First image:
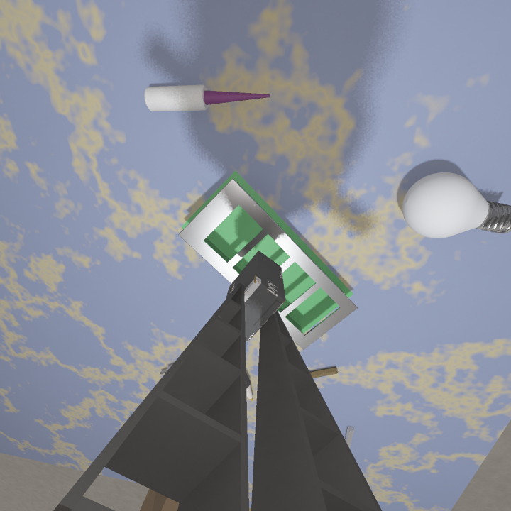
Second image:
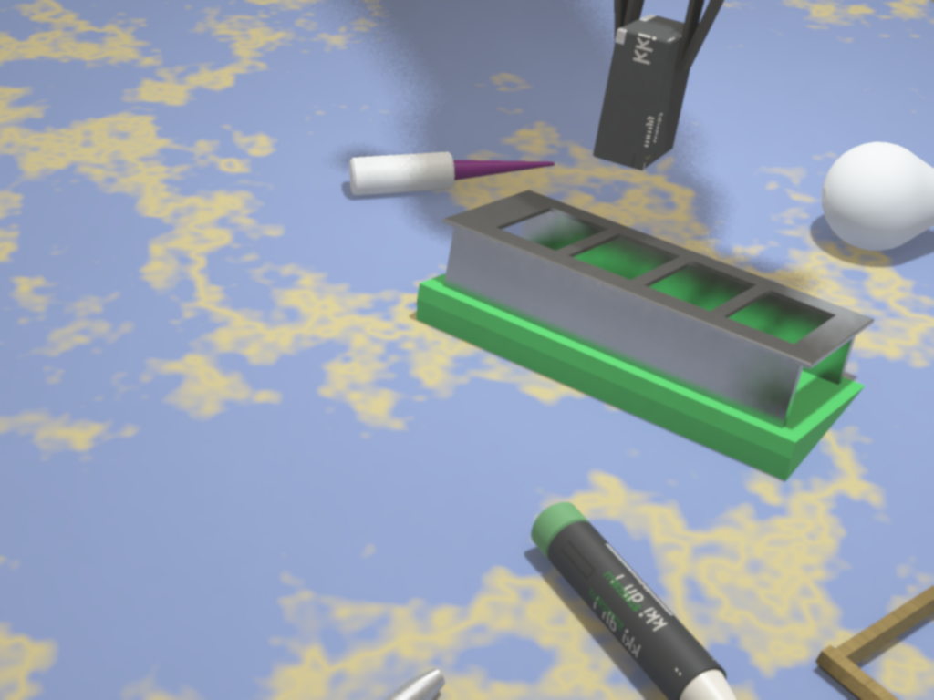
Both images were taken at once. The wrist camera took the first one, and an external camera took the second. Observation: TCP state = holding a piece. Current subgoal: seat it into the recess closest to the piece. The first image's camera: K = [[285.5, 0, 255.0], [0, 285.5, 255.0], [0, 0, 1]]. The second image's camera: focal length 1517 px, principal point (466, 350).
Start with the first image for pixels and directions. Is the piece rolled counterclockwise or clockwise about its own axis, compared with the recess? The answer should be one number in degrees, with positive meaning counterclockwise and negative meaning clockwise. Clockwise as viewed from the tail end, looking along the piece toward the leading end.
9

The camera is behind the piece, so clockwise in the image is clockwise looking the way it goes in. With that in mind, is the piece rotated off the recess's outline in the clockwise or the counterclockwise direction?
It's rotated off in the counterclockwise direction.

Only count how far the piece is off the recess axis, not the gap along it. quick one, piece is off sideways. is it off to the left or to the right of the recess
to the left

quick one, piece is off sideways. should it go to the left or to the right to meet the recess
to the right

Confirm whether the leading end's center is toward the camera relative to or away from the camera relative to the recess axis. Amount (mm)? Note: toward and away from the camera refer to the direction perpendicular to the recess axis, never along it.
Toward, 3.3 mm

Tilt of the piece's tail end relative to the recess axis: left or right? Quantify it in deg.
Left, 1°

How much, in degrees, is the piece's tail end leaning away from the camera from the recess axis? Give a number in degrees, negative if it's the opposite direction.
1
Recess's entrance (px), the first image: (261, 262)
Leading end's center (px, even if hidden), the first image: (255, 276)
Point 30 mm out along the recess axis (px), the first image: (261, 279)
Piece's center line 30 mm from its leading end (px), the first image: (252, 302)
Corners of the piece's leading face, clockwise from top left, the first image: (258, 251), (280, 266), (251, 299), (230, 285)
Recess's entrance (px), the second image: (625, 255)
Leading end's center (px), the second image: (633, 153)
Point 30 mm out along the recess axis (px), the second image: (646, 165)
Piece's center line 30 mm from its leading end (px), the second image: (653, 58)
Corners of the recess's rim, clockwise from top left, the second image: (567, 255), (620, 233), (680, 256), (630, 280)
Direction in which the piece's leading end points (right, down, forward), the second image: [-0.15, 0.89, 0.44]
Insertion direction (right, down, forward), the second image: [-0.17, 0.90, 0.41]
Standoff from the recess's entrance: 32.4 mm
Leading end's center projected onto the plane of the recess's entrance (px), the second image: (611, 250)
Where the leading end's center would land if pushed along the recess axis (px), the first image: (255, 257)

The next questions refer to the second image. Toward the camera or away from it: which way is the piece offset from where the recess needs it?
Away
